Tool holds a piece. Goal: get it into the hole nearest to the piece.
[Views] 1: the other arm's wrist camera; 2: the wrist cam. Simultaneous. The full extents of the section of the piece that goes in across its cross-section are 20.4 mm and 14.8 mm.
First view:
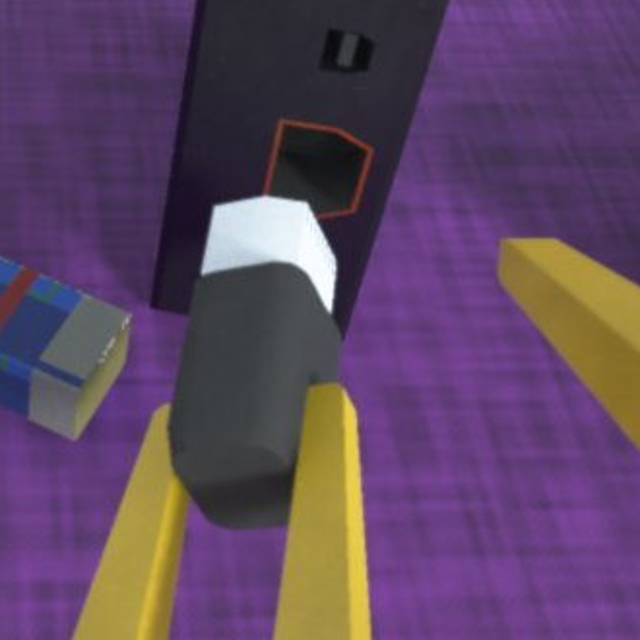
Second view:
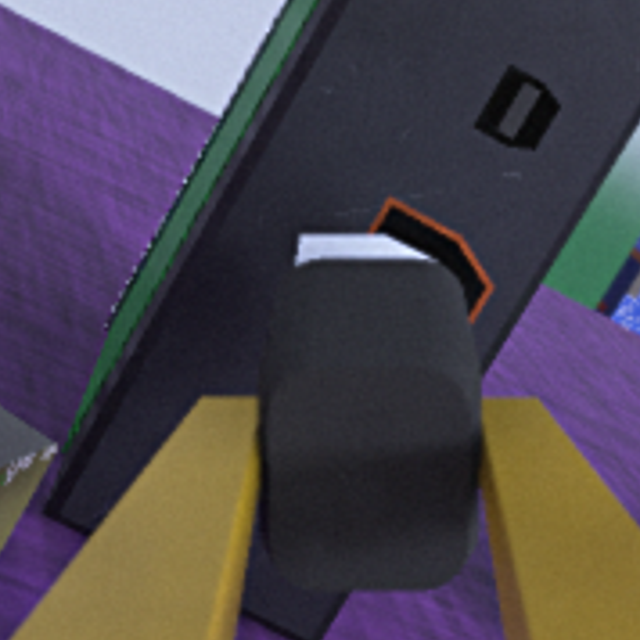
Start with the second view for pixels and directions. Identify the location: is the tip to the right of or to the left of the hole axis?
left

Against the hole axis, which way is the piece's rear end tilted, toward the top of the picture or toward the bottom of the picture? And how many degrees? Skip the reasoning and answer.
0°

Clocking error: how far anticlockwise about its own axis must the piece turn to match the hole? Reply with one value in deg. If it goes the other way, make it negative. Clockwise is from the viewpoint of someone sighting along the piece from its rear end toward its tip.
-30

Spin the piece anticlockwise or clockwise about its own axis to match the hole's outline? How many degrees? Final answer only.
30° clockwise

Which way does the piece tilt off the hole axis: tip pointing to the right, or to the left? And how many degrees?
2° right

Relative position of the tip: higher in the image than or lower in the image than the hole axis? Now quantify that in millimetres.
2.7 mm higher

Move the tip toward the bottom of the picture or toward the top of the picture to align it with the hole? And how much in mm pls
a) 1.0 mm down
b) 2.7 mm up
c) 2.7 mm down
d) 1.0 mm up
c
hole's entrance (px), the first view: (316, 173)
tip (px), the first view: (279, 239)
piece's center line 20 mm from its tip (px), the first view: (265, 331)
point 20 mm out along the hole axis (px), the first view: (310, 255)
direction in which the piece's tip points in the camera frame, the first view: [0.22, -0.69, 0.70]
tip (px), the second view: (369, 325)
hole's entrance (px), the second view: (402, 308)
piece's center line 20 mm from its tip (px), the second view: (369, 377)
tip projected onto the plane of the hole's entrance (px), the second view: (363, 286)
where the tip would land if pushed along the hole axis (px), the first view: (285, 168)

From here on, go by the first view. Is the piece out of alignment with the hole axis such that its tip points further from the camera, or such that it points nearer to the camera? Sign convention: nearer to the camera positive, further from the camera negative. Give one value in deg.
+1
